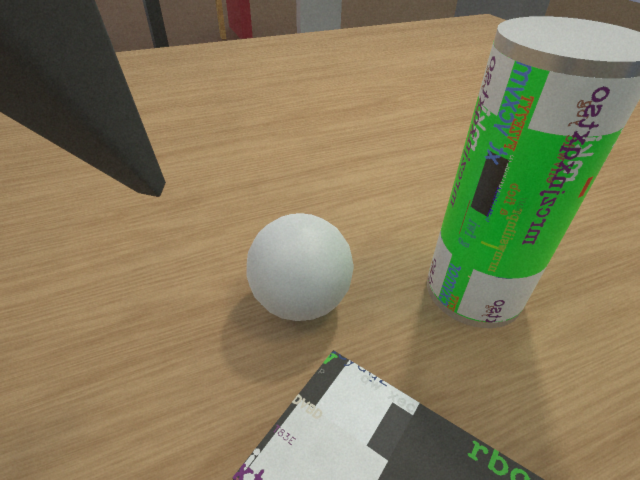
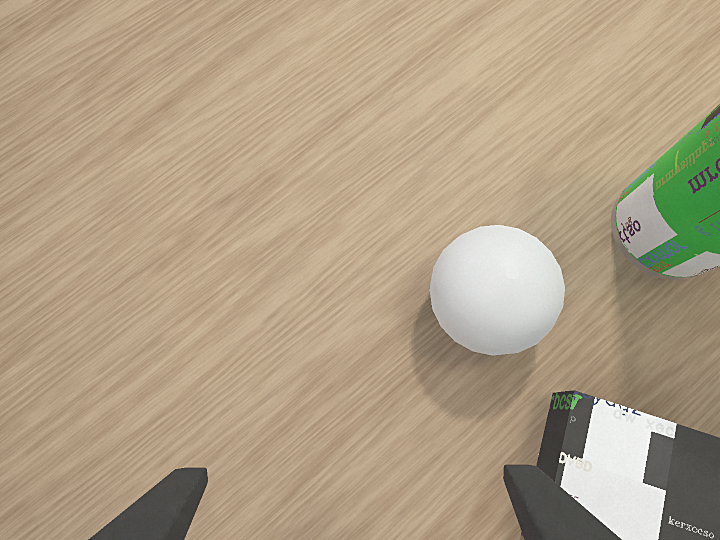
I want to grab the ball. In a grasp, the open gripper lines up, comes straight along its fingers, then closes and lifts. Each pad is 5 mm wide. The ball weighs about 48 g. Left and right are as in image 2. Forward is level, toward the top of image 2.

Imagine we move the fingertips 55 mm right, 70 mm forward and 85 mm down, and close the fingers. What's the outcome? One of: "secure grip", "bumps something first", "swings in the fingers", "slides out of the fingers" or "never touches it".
secure grip

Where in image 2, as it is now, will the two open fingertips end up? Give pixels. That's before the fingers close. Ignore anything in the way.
(413, 274) and (571, 271)

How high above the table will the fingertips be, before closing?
26 mm

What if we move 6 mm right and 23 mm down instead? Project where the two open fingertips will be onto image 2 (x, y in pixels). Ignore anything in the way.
(255, 464) and (503, 462)
